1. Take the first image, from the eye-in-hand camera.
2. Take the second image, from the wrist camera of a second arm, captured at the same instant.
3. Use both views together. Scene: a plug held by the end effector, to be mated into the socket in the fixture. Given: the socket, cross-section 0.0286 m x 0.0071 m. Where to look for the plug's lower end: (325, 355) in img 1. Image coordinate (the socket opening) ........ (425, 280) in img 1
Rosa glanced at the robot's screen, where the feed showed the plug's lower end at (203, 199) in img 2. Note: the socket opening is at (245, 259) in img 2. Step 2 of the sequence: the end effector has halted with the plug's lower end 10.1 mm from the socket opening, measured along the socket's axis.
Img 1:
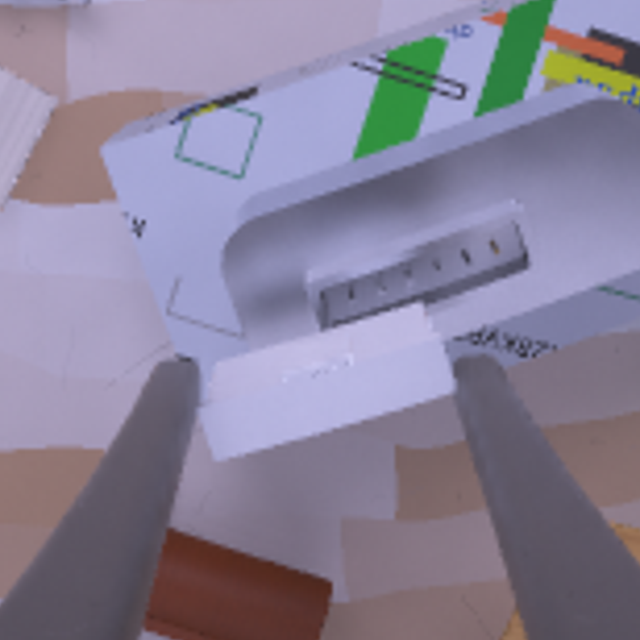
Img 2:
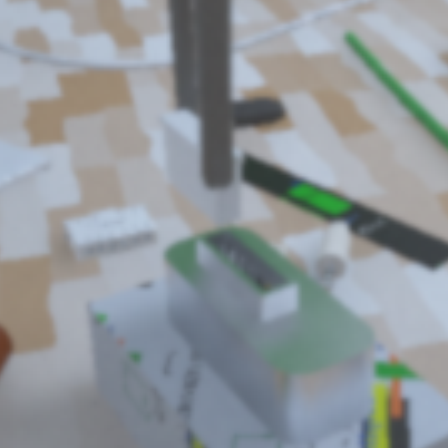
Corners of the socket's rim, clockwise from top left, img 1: (317, 290), (516, 221), (532, 268), (334, 336)
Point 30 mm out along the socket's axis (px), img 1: (447, 345)
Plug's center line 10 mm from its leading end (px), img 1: (326, 380)
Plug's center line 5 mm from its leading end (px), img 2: (202, 181)
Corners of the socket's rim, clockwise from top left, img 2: (203, 237), (228, 229), (290, 282), (264, 291)
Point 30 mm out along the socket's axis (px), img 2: (241, 145)
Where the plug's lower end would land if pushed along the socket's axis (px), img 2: (204, 234)
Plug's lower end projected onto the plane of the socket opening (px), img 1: (325, 332)
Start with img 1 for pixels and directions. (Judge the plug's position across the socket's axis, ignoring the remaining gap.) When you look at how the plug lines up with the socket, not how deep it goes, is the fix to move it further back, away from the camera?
No
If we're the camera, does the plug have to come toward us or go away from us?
toward us
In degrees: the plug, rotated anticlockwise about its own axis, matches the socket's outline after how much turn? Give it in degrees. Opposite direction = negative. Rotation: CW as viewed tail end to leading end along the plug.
+2
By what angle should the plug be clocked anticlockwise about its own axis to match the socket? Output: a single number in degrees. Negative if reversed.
+2
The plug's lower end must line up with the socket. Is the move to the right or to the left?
Right
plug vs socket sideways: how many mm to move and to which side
14.6 mm, right
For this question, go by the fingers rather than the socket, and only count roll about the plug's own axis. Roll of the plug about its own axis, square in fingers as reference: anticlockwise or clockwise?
Anticlockwise
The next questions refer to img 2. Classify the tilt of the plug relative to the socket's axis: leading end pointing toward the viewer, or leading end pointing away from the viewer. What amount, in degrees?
0 deg
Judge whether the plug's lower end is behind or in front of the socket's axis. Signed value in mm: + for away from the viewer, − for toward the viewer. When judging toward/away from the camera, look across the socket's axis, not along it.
+12.2
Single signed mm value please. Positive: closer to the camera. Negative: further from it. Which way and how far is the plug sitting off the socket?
-12.2
